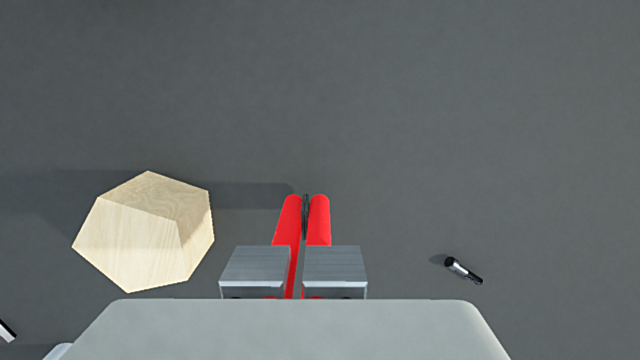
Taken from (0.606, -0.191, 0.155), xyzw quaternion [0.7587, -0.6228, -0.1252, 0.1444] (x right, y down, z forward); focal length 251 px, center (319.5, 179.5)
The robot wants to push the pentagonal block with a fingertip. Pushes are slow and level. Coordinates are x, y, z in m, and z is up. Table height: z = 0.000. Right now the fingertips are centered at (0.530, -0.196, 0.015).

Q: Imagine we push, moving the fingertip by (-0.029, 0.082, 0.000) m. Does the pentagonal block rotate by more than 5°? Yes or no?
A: No

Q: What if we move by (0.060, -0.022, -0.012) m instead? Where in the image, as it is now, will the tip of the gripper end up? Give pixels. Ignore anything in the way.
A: (363, 115)

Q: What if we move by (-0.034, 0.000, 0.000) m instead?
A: (298, 250)
